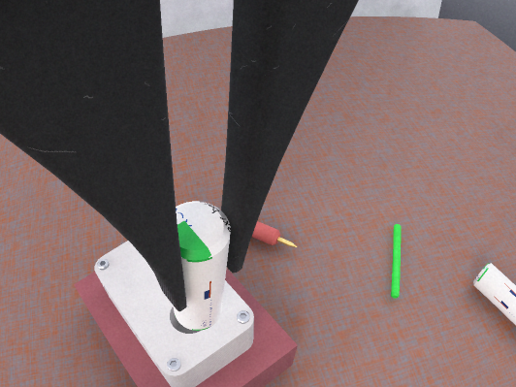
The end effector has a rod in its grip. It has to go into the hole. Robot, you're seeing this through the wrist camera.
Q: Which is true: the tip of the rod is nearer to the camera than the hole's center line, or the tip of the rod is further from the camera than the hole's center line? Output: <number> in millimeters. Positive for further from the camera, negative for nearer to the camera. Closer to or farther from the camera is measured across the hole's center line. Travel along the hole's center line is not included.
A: -9.6
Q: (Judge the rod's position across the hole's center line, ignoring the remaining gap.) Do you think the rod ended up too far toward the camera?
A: Yes
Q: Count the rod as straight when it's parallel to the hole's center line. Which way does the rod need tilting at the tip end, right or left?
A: Right
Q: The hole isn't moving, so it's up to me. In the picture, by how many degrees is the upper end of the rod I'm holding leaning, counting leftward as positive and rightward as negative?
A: -4°
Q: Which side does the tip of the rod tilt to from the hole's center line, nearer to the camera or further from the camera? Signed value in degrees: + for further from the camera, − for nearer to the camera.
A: 8
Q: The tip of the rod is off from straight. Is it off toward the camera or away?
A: away
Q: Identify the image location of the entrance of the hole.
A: [190, 314]
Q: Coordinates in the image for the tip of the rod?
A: [197, 309]
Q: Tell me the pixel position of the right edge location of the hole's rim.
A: [210, 309]
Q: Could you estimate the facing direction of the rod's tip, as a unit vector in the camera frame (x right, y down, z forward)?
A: [0.00, 0.42, 0.91]
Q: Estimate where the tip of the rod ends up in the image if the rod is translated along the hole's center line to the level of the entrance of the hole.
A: [202, 331]
